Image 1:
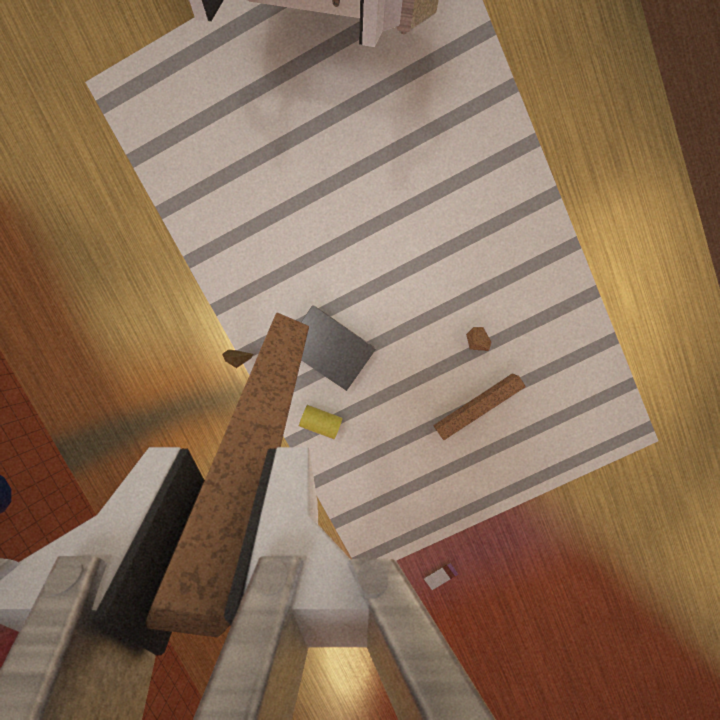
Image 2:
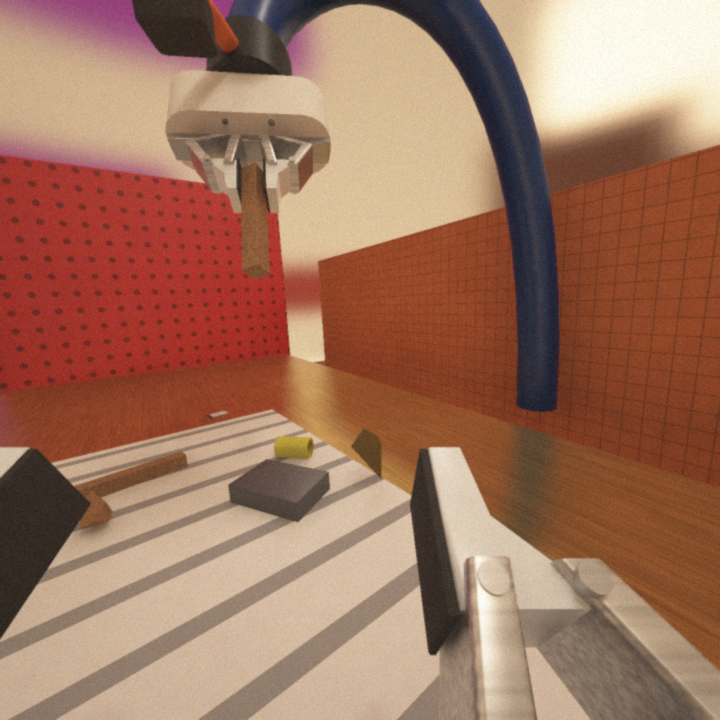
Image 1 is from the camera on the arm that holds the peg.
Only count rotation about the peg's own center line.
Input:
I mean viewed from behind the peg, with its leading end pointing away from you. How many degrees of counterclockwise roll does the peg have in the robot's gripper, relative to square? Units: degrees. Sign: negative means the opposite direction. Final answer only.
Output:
-28

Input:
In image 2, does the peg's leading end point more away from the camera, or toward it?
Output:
toward

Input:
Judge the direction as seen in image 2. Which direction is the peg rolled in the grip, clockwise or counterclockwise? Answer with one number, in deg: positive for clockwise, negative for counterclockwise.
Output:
-28
